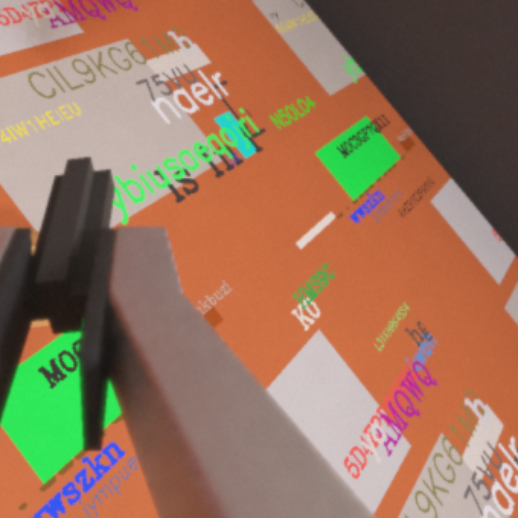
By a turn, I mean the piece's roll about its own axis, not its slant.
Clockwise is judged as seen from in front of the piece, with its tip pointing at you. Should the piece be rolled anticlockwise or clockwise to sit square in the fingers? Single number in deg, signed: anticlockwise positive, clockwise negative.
8.9
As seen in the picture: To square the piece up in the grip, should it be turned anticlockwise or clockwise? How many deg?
8.9° clockwise
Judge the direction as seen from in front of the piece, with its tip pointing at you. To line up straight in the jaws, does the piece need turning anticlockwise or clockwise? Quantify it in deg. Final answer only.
8.9° anticlockwise
